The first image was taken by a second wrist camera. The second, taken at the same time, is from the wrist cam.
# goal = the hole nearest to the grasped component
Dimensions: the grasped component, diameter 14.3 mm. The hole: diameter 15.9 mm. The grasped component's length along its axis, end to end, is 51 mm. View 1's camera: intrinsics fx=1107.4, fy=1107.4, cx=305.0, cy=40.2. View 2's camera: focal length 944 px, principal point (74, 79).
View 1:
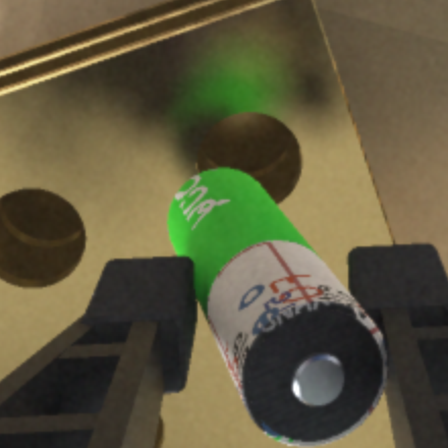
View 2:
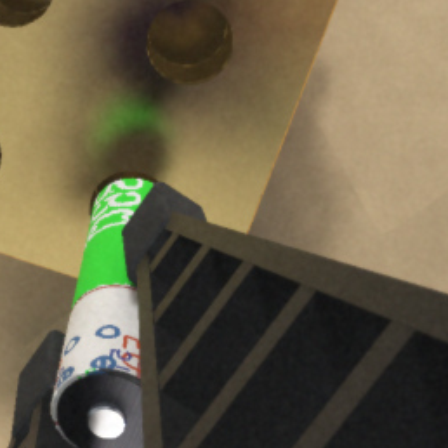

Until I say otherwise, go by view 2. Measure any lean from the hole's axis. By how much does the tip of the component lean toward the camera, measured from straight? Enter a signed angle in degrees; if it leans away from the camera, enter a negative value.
9.7°
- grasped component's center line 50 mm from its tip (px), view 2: (107, 416)
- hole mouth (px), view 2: (130, 210)
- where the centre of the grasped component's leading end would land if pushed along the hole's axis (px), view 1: (217, 180)
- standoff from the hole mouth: 16.1 mm
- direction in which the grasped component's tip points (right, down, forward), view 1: [-0.26, -0.14, 0.96]
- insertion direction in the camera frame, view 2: [0.08, -0.22, 0.97]
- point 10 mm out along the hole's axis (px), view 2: (129, 230)
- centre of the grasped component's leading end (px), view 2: (134, 213)
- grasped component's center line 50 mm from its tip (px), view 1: (317, 376)
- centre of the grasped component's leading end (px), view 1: (219, 218)
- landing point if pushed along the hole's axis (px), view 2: (135, 183)

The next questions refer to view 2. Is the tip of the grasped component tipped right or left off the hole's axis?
right

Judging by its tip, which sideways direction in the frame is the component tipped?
Right

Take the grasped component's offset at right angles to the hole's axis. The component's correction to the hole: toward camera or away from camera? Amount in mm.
Away from camera, 5.4 mm.

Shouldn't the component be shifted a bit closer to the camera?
No
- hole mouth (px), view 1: (249, 163)
